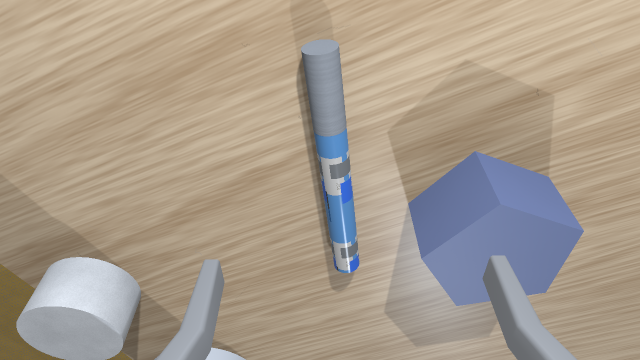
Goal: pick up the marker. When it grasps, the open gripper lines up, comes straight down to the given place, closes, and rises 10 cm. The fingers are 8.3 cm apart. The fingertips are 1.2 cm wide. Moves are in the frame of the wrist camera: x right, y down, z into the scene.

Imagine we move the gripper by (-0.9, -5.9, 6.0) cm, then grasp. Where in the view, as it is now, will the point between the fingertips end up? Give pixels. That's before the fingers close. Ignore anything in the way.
(324, 112)

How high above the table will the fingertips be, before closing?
1.5 cm

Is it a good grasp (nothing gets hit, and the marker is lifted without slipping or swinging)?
No.

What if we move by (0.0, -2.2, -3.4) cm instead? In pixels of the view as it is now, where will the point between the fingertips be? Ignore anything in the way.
(365, 207)

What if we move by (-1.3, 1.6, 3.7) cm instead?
(314, 291)

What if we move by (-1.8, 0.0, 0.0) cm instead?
(296, 269)

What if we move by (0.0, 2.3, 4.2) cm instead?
(346, 305)

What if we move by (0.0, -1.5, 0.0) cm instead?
(354, 221)

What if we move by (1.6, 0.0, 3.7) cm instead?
(387, 251)

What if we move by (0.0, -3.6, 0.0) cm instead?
(354, 156)
